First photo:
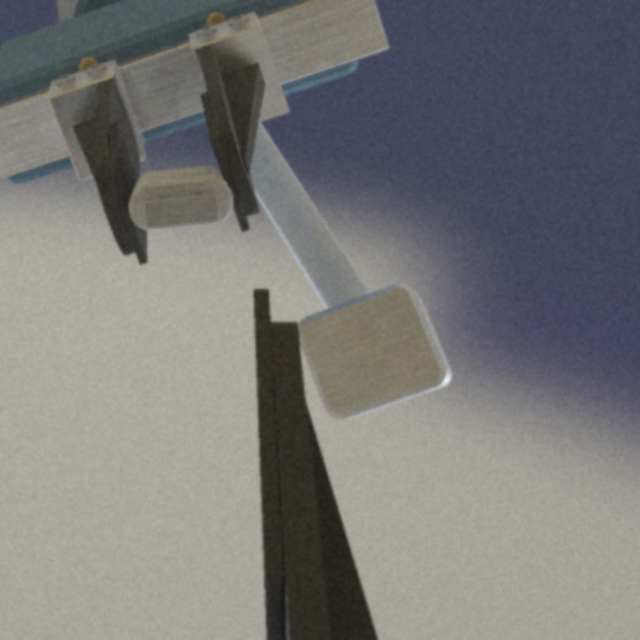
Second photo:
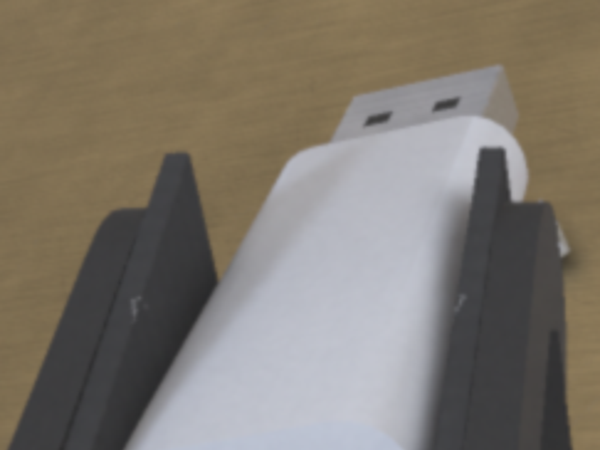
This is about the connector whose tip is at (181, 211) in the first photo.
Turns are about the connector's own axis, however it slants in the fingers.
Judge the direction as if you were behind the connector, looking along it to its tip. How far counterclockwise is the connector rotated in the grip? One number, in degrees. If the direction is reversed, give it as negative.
13

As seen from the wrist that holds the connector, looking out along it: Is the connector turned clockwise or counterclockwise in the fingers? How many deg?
counterclockwise, 13°
